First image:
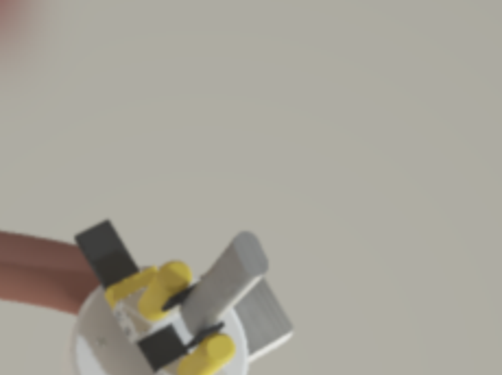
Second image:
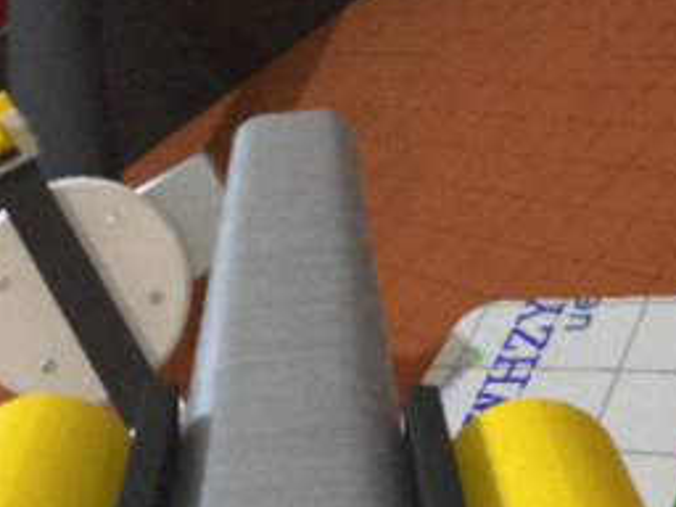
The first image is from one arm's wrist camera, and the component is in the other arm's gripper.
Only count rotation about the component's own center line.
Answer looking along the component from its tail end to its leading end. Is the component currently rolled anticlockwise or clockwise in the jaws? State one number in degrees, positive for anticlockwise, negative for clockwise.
6
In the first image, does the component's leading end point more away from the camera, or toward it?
Toward
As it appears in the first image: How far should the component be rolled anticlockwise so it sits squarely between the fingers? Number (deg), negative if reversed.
6
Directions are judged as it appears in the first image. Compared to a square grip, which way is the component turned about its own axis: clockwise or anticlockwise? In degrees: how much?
6° clockwise
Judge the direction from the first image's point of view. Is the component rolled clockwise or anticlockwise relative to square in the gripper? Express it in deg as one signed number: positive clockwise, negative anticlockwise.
6
